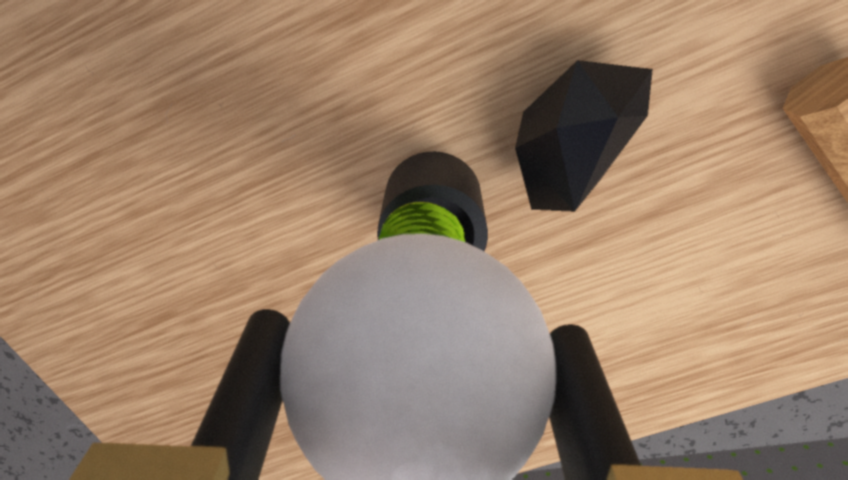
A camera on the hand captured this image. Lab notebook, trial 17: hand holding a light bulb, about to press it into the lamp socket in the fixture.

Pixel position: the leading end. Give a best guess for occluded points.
[421, 238]
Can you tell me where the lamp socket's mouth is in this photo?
[432, 236]
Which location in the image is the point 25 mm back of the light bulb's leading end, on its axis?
[420, 282]
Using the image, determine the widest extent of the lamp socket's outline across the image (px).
84
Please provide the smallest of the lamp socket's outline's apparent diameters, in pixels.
75
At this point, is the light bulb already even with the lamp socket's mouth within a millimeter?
No
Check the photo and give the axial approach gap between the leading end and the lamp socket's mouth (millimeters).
7.1
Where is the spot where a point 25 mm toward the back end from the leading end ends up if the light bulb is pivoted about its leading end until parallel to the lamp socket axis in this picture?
[419, 281]
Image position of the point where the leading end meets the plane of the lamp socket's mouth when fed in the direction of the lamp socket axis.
[422, 228]
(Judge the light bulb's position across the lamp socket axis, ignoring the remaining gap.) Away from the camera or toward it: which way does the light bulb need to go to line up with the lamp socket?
away
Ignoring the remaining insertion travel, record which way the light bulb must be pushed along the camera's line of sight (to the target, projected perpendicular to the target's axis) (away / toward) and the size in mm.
Away, 2.7 mm
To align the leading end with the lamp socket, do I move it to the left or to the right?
Right
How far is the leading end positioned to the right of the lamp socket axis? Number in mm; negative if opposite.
-3.4
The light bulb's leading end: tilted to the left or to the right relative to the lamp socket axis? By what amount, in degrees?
1° left
